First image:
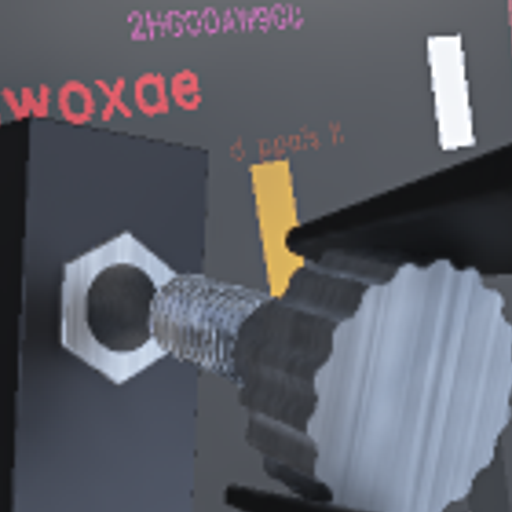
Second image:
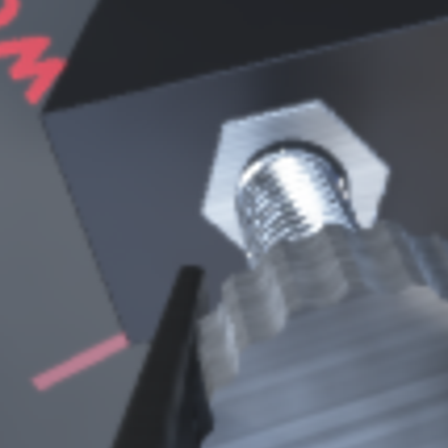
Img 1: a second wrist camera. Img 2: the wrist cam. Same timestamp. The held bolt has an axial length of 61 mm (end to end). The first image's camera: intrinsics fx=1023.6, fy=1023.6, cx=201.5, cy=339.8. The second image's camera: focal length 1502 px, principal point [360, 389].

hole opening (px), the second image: [294, 192]
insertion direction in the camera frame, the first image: [-0.61, -0.02, 0.79]
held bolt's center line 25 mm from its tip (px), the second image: [318, 281]
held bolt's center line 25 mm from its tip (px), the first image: [262, 342]
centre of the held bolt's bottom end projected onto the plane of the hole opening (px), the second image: [292, 162]
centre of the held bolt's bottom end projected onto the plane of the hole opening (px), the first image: [143, 314]

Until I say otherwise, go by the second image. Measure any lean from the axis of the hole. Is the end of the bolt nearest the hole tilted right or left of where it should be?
left
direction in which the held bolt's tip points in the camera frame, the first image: [-0.54, -0.21, 0.82]
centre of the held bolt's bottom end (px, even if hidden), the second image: [288, 199]

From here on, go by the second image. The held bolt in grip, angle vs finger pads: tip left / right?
left
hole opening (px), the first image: [123, 308]
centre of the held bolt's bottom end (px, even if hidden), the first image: [183, 314]
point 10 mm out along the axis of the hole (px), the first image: [153, 307]

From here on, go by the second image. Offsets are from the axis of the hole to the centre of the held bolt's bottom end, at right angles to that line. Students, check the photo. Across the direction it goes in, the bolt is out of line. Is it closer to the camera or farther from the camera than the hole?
Closer

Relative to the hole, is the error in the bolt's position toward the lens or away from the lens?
Toward the lens
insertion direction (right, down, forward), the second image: [0.01, -0.53, 0.85]
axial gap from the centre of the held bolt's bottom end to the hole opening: 13.0 mm
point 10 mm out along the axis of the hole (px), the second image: [291, 220]

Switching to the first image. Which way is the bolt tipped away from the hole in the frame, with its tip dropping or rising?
rising
